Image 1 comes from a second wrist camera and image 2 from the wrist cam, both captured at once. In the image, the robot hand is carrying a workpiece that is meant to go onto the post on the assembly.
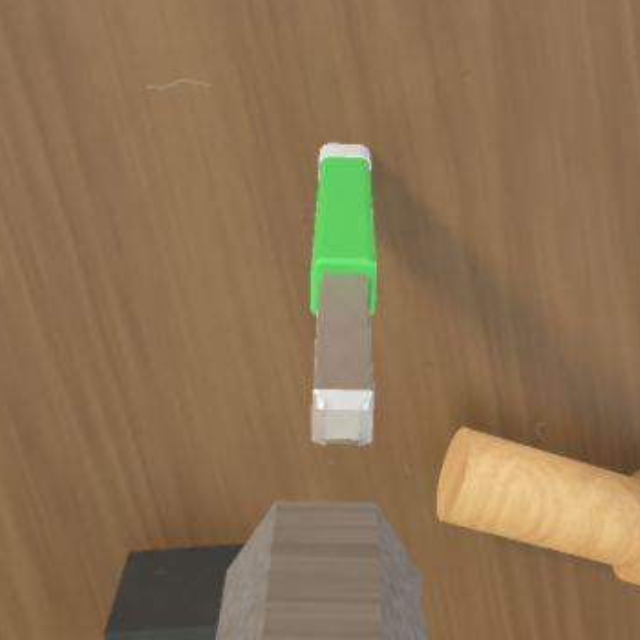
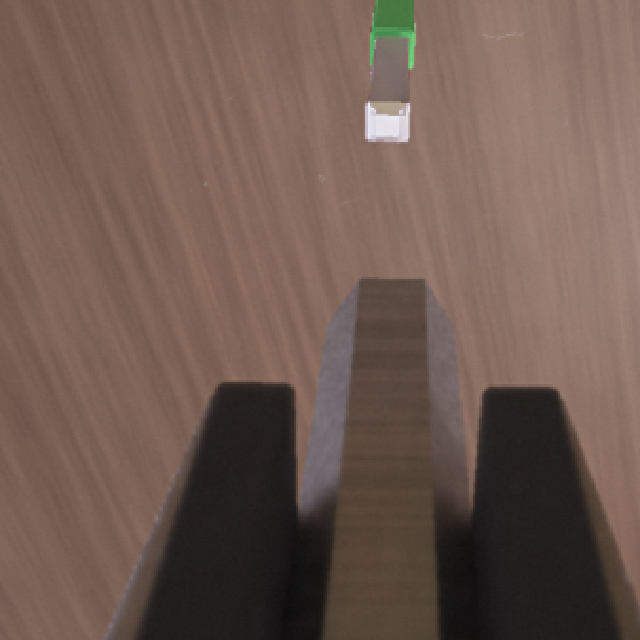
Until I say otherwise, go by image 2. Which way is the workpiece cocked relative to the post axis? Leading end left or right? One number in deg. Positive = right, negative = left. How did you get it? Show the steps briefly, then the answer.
Leading end at (390, 323)
30 mm back along its center line: (381, 621)
If it were straight, that would be at (381, 626)
The difference has a component of 0.1 px left
At about 14.67 px/mm, that's 0.1 / 14.67 = 0.0 mm
Its back end leans asin(0.0 / 30) = 0° that way
=> 0

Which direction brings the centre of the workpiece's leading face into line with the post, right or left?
left

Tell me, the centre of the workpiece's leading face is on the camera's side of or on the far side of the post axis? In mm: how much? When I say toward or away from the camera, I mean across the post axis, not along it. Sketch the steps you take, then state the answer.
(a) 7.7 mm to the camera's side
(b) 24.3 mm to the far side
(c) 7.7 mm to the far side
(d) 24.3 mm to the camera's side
Image 2: leading end at (390, 323), post at (387, 126)
Image 1: leading end at (324, 569), post at (342, 424)
Let g be the gap along the axis, d the offset away from image 2's camera, and s the offset to the right in image 2
s ≈ 1.5 mm
In image 2 it looks 21.1 mm out along the axis: 0.43 g + 0.9 d - 0.02 s = 21.1
In image 1 it looks 10.1 mm out along the axis: 0.51 g - 0.86 d - 0.03 s = 10.1
Solving: g = 32.9 mm, d = 7.7 mm
=> c
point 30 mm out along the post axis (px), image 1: (341, 628)
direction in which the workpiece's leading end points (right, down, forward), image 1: [-0.02, -0.34, 0.94]
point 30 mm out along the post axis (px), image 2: (380, 244)
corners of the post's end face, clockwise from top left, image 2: (370, 109), (405, 110), (404, 142), (369, 141)
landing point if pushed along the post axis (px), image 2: (395, 172)
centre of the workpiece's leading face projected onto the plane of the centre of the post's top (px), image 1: (330, 355)
